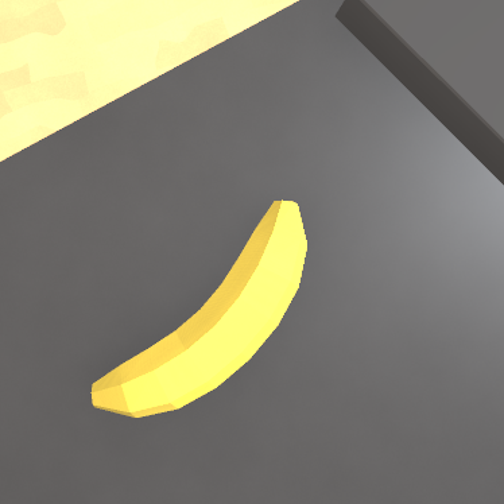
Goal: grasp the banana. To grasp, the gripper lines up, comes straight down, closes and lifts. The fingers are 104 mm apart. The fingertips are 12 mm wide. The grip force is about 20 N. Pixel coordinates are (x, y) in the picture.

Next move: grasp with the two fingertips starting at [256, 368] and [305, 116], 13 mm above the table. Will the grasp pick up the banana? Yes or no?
No
